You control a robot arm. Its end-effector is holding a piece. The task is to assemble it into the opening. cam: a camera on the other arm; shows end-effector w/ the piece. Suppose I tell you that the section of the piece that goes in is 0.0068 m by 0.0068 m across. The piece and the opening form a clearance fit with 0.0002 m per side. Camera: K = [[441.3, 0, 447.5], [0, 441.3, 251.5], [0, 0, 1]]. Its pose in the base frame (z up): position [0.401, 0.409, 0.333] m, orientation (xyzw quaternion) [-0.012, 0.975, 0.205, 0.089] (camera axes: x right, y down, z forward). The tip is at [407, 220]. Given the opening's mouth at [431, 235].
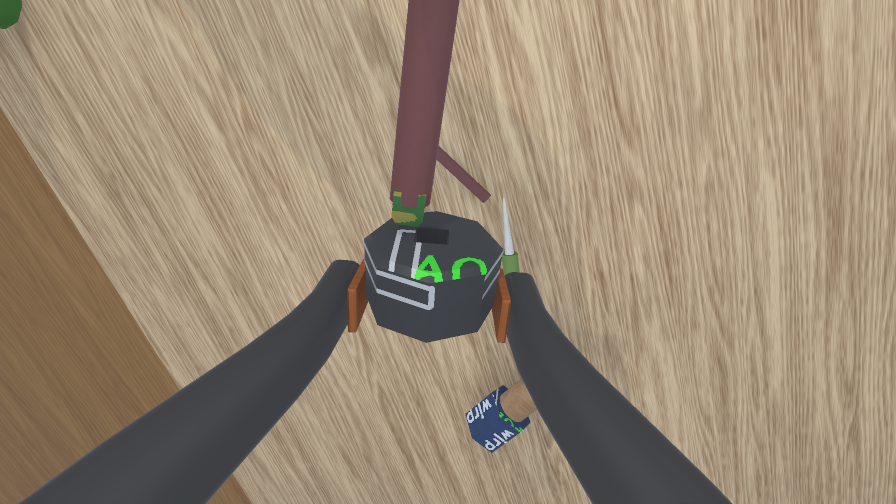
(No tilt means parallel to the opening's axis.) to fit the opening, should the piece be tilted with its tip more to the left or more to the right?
right

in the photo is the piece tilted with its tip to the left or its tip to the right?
left

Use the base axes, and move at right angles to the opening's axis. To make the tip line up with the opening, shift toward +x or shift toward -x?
-x

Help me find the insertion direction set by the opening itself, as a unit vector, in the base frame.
[0.10, 0.99, -0.10]

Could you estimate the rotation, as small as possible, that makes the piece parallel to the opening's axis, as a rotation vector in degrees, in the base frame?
[-2, 1, 4]

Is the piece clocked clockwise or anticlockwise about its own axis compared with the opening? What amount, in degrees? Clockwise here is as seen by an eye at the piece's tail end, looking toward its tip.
0°

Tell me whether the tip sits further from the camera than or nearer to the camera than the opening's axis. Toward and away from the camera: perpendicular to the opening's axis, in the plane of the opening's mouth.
Further

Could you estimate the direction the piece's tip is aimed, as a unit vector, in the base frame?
[0.18, 0.98, -0.07]
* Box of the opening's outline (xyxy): [414, 226, 448, 244]
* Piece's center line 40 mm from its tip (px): [431, 22]
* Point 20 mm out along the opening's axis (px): [436, 149]
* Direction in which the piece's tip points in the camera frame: [-0.15, 0.86, 0.49]
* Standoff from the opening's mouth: 2.9 mm
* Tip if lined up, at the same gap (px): [432, 223]
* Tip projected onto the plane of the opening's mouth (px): [407, 231]
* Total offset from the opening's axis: 5.7 mm
